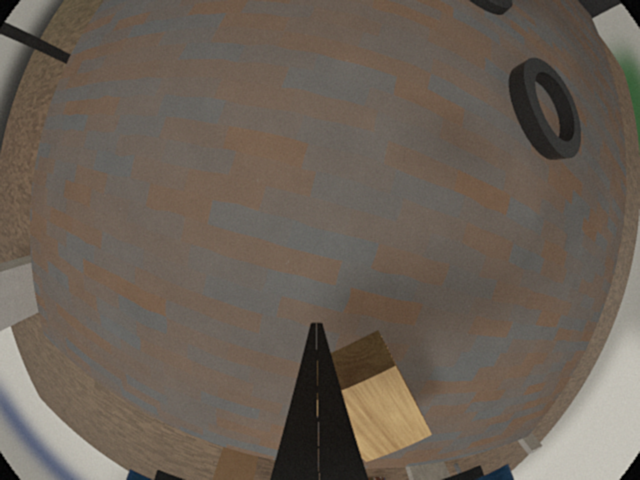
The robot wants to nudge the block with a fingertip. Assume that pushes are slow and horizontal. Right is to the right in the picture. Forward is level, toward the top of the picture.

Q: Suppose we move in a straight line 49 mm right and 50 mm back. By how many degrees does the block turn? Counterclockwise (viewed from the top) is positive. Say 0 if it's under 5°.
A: -17

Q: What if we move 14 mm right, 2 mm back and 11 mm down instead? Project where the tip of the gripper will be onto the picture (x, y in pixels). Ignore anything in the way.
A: (337, 320)

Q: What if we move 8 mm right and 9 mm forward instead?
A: (328, 313)
